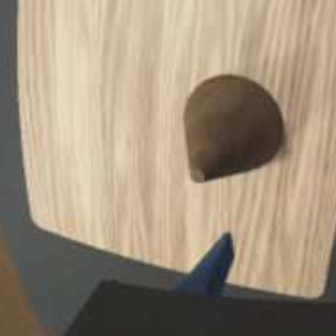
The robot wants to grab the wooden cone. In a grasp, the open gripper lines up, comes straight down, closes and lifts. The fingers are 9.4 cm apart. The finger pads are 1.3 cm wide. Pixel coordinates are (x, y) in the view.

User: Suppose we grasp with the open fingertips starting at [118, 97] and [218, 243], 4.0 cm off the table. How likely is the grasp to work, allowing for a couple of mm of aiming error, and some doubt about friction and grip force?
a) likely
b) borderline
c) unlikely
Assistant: c
